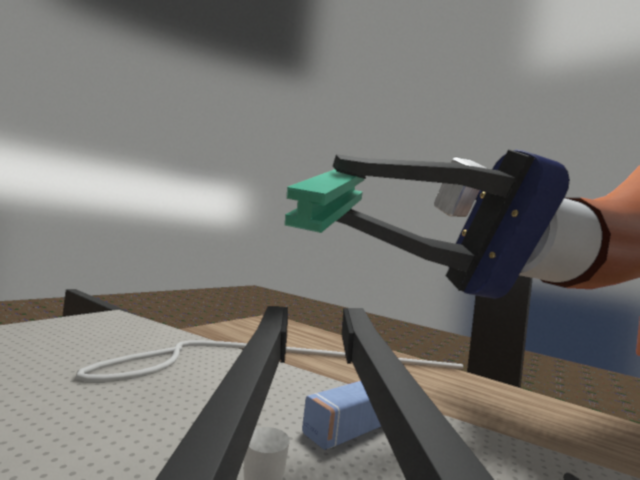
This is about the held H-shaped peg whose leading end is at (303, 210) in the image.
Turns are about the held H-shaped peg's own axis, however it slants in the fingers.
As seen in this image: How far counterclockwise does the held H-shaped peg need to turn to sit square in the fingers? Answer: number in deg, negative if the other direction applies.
-11
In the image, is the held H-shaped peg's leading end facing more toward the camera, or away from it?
toward
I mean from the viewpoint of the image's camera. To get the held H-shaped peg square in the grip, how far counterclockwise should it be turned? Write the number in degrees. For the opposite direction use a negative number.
-11
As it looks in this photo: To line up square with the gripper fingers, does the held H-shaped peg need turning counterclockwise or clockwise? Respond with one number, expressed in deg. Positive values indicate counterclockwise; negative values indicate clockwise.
-11
